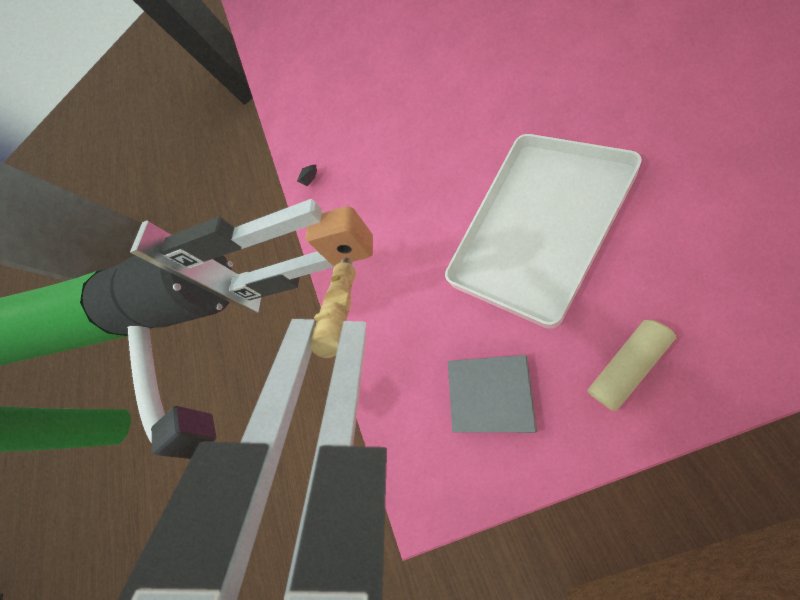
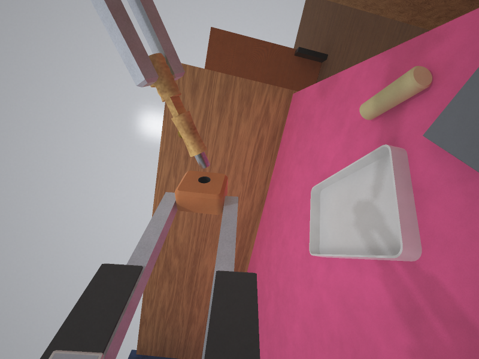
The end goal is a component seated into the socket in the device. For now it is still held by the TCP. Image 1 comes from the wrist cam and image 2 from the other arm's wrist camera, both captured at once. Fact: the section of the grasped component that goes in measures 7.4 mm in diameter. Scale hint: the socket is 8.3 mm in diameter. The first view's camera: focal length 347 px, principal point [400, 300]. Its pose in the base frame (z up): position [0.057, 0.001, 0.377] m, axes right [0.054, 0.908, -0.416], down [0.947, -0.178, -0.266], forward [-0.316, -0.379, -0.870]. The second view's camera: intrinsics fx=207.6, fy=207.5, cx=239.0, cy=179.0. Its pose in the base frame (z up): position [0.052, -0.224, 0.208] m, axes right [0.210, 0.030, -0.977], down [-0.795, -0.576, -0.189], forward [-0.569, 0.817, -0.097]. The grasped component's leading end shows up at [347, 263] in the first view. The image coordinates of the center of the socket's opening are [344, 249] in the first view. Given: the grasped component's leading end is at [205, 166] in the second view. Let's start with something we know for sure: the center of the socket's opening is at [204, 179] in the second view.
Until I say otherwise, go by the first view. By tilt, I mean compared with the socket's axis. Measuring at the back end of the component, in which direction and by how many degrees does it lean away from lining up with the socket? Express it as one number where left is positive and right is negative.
+5.6°

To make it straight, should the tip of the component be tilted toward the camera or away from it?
The tip should be tilted 27.5° toward the camera.

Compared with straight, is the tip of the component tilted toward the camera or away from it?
The tip is tilted 27.5° away from the camera.
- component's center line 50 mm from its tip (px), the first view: [333, 314]
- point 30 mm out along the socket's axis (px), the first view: [341, 293]
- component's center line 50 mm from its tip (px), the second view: [171, 96]
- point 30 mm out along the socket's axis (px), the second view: [202, 141]
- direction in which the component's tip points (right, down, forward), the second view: [0.38, 0.86, 0.34]
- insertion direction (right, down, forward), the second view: [-0.06, 0.83, 0.55]
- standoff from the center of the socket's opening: 9.9 mm
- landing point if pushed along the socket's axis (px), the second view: [206, 178]
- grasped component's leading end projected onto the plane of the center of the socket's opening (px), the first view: [347, 249]
